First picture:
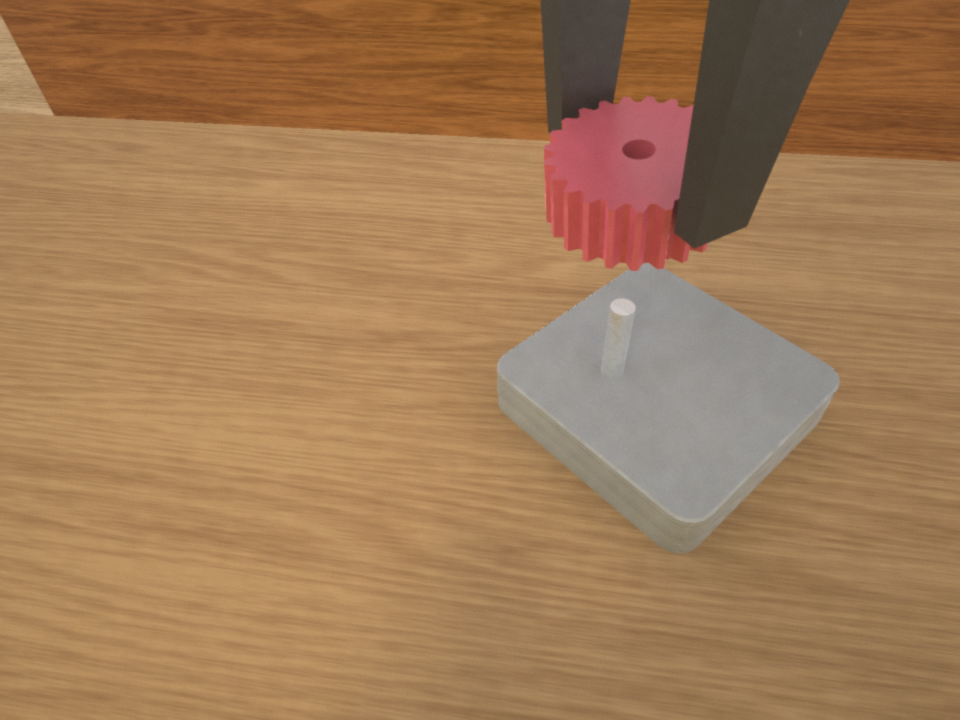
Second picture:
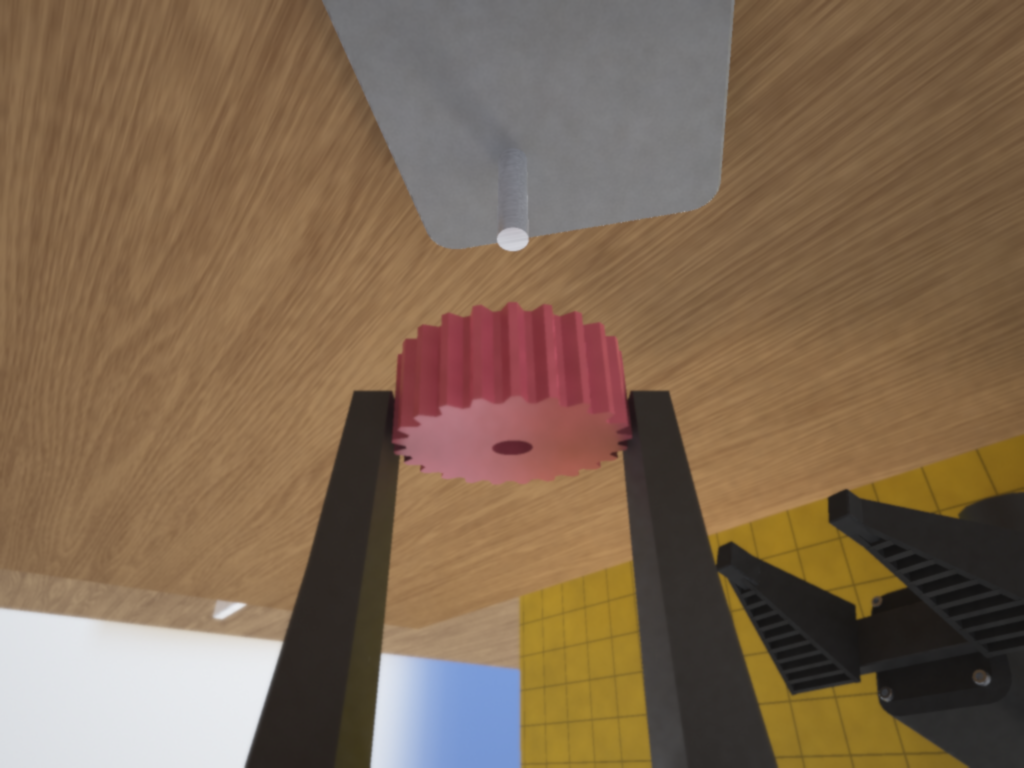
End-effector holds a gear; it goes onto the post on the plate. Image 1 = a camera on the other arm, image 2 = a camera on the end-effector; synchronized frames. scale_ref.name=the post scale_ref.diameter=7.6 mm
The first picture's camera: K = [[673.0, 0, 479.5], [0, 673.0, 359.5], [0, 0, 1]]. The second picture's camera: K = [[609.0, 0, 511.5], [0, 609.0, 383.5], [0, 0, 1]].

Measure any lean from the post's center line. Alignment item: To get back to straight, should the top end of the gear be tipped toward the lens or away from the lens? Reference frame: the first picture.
The top end should be tipped 5° away from the lens.
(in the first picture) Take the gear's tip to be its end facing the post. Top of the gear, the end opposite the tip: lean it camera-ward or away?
Away
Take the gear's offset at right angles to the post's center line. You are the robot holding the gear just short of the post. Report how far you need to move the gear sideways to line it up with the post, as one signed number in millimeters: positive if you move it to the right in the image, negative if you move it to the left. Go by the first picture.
+1.5 mm
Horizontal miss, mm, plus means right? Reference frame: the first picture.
-1.5 mm
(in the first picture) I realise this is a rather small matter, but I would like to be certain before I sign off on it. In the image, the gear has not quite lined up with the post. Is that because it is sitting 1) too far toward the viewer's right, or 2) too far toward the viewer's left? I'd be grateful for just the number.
2
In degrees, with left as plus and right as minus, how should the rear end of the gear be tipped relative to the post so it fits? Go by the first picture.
-3°
